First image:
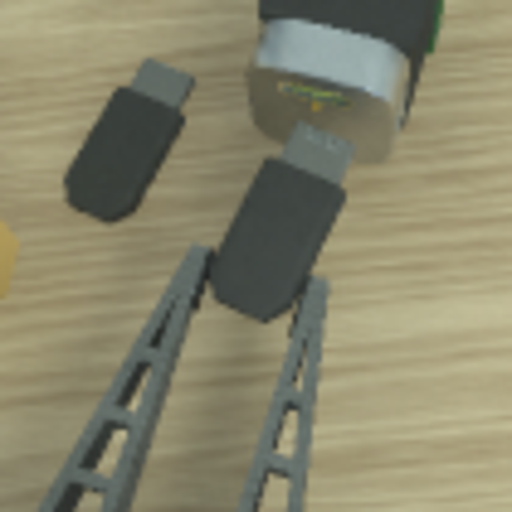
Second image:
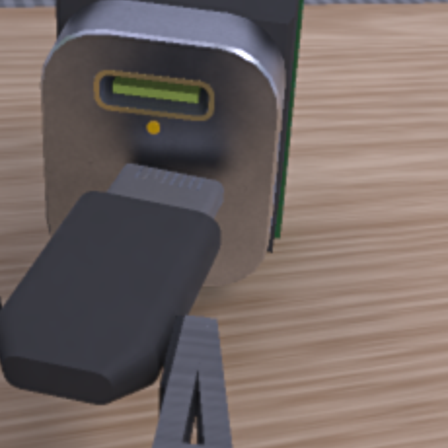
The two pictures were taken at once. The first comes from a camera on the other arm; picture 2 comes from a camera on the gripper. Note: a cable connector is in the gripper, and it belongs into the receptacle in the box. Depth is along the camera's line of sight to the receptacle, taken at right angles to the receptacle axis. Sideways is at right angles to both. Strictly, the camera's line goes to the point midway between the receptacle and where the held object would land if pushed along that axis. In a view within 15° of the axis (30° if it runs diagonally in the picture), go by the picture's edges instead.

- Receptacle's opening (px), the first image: (315, 95)
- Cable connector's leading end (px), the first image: (327, 135)
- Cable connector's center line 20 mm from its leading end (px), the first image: (292, 205)
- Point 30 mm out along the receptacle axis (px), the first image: (278, 208)
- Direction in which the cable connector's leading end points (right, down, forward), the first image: [0.43, -0.87, 0.24]
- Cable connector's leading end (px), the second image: (173, 183)
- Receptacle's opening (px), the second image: (154, 95)
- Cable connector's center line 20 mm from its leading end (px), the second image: (132, 253)
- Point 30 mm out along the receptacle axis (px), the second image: (119, 190)
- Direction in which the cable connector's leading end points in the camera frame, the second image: [0.15, -0.61, 0.78]
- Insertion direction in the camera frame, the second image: [-0.01, -0.59, 0.81]
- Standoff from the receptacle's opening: 3.6 mm
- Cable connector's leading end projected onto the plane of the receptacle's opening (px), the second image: (176, 173)
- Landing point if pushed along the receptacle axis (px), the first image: (331, 122)

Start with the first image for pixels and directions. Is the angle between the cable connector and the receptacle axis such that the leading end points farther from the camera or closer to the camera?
Closer

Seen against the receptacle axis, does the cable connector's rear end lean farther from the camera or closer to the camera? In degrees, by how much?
4 deg farther

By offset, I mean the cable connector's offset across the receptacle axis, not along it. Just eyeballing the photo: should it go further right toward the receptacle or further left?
It should go further left.

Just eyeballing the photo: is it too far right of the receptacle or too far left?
It's too far right.

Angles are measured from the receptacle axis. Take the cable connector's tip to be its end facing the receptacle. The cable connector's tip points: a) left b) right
b

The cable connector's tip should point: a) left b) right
a

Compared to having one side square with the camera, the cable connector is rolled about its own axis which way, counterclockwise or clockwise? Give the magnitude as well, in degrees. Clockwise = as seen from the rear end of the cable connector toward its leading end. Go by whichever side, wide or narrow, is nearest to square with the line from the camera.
Hard to tell from this view: probably between 9 deg clockwise and 26 deg counterclockwise. A closer look or another angle would help.

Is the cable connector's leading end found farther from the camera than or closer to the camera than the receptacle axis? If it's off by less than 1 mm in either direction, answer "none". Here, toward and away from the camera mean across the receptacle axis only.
Farther

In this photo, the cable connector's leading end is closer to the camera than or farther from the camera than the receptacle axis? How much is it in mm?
12.4 mm farther
